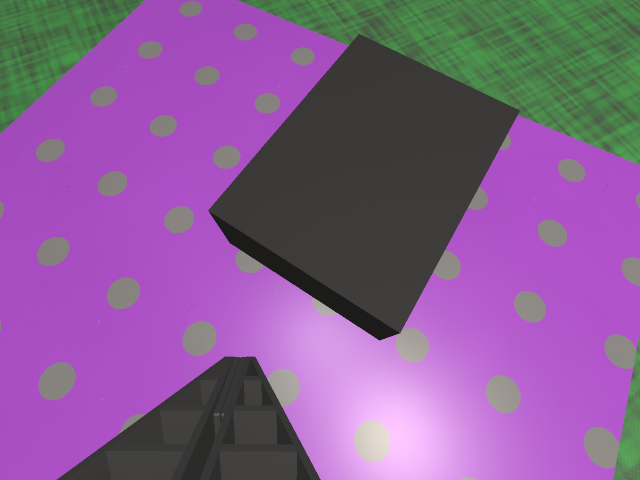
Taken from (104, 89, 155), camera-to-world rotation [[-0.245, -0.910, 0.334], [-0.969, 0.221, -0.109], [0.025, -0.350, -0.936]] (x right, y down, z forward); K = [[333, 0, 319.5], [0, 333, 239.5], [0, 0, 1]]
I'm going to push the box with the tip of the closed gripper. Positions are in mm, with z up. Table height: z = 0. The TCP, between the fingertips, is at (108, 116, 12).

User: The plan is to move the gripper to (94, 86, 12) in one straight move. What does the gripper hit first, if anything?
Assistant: Nothing
